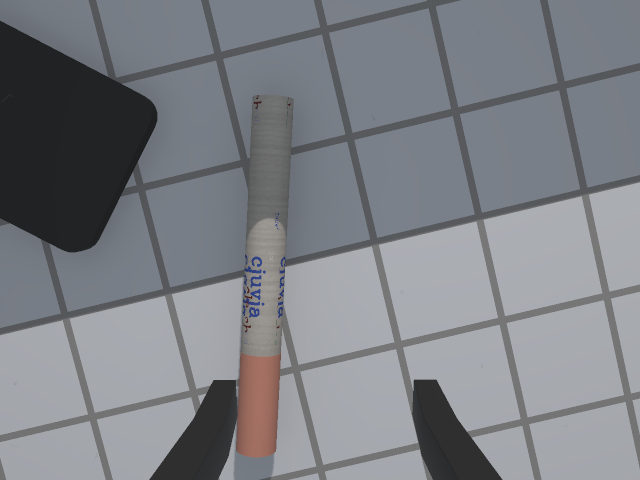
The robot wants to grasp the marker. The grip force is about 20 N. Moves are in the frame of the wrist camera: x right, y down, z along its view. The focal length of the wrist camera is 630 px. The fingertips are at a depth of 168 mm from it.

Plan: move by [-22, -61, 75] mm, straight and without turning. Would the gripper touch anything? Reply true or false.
false

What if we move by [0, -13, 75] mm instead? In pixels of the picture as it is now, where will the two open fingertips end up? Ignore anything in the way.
[262, 315] and [384, 315]

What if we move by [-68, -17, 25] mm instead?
[26, 320] and [179, 320]

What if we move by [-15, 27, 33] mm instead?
[204, 456] and [351, 455]
